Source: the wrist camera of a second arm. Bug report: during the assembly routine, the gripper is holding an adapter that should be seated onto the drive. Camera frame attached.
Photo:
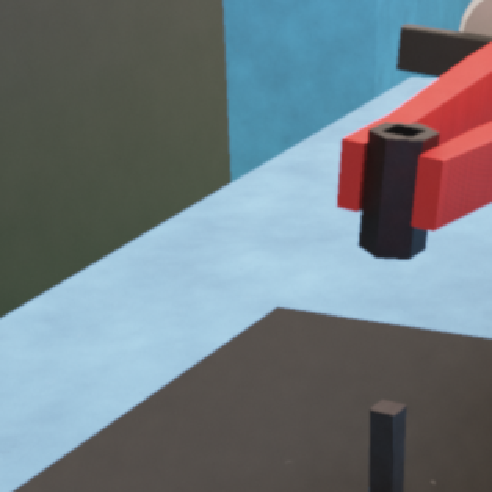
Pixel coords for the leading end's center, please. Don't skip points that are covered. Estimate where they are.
(391, 248)
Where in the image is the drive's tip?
(388, 407)
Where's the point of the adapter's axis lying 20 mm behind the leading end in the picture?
(401, 154)
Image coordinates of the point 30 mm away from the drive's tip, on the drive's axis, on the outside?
(391, 280)
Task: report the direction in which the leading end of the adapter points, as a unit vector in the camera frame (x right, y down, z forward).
[-0.03, 0.85, 0.53]
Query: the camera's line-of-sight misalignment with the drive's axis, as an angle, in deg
65 degrees
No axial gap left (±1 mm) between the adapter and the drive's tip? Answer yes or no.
No
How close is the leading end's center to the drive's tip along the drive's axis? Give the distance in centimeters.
3.77 cm
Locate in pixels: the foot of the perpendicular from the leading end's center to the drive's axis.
(392, 245)
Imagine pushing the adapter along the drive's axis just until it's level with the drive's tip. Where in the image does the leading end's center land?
(387, 411)
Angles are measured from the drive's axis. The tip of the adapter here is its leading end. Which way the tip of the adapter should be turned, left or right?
It should be turned to the right.
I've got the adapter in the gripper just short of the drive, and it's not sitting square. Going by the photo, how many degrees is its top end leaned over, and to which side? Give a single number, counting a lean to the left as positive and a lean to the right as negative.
-4°
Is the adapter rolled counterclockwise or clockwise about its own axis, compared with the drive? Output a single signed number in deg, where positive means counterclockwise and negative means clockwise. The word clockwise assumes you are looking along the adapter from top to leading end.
0
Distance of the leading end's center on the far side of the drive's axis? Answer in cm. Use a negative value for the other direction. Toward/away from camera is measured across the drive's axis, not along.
-0.23
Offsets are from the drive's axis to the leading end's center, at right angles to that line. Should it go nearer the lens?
No
